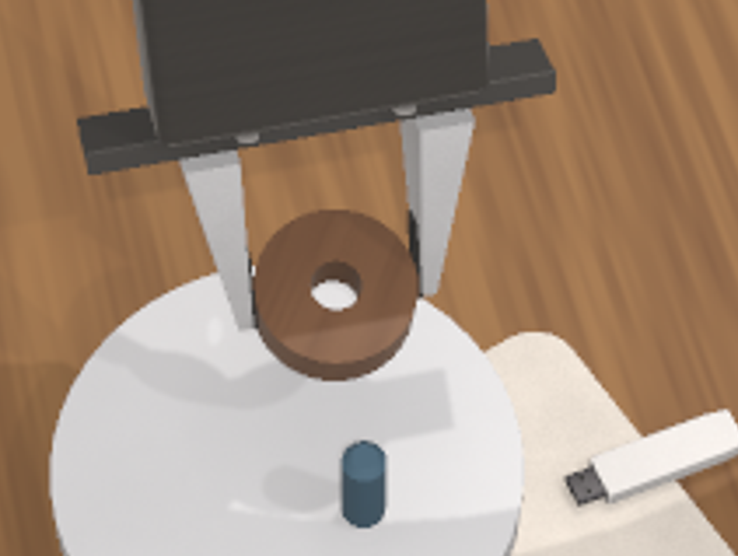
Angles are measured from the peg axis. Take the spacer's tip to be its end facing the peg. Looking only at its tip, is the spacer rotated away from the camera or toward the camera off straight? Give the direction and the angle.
Away from the camera, 11°
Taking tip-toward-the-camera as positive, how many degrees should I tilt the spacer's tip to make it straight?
11 degrees
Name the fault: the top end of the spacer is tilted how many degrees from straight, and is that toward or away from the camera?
11 degrees toward the camera
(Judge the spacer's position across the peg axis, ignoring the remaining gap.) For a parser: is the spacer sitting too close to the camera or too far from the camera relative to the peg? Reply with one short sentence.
It is too far from the camera.
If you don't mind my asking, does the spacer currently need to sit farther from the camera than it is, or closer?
closer
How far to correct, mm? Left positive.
-7 mm
